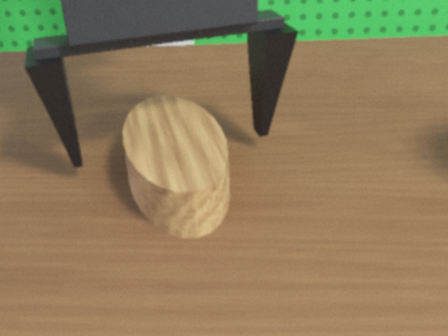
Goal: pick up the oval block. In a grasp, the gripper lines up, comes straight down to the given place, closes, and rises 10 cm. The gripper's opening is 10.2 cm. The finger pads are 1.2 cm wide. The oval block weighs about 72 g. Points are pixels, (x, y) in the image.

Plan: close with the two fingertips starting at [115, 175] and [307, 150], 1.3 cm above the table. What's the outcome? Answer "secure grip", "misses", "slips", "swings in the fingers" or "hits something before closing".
secure grip
